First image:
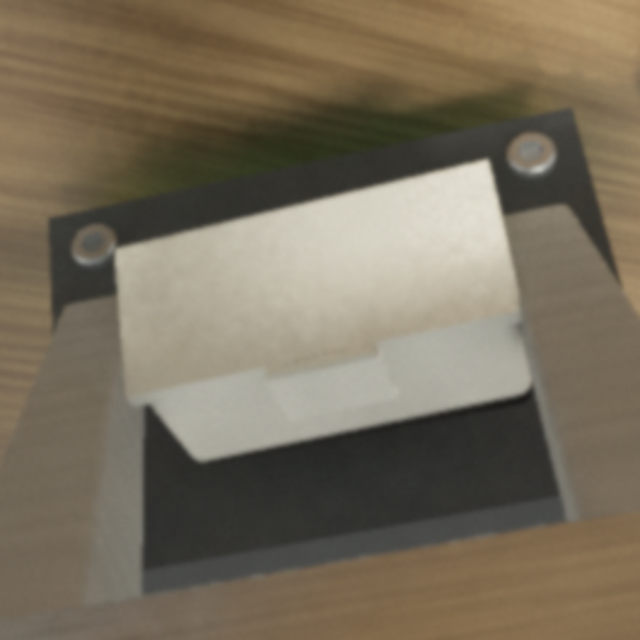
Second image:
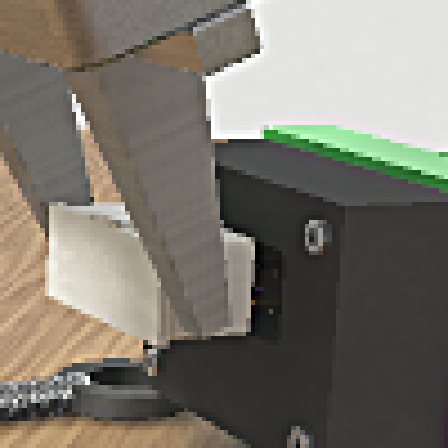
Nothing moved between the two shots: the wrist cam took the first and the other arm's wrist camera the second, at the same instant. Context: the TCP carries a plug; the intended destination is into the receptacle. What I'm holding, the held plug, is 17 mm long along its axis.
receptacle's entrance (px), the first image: [354, 366]
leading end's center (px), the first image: [348, 360]
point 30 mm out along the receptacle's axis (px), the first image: [299, 211]
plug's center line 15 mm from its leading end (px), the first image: [313, 289]
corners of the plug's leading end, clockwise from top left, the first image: [180, 330], [503, 257], [534, 392], [192, 464]
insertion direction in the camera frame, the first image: [0.21, 0.51, 0.83]
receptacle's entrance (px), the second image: [226, 276]
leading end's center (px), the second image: [194, 265]
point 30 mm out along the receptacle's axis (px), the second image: [56, 289]
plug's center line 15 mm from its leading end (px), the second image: [112, 271]
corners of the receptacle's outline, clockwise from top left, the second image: [178, 211], [285, 252], [278, 347], [174, 298]
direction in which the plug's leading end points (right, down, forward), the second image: [0.83, -0.15, 0.54]
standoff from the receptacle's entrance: 6.0 mm
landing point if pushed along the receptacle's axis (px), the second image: [227, 263]
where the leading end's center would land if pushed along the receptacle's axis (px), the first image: [358, 386]

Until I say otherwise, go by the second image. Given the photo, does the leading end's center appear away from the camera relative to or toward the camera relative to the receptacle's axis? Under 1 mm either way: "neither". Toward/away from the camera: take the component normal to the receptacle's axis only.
neither

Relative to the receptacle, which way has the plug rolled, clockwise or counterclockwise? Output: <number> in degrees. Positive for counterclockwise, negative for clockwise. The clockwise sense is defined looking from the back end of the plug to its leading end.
0.0

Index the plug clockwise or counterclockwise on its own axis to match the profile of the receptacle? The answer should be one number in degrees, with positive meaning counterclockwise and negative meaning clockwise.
0.0

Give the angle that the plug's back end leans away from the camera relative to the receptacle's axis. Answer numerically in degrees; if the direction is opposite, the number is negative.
-3.1

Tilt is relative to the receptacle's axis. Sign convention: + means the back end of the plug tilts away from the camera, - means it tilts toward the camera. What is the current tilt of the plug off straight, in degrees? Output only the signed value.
-3.1

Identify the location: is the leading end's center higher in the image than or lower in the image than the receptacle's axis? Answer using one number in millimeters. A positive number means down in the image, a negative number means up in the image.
-2.2

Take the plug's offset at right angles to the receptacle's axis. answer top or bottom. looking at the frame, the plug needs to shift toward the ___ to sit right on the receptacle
bottom

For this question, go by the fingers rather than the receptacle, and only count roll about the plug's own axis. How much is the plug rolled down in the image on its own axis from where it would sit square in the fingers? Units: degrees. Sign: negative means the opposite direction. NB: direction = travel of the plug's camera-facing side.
0.0
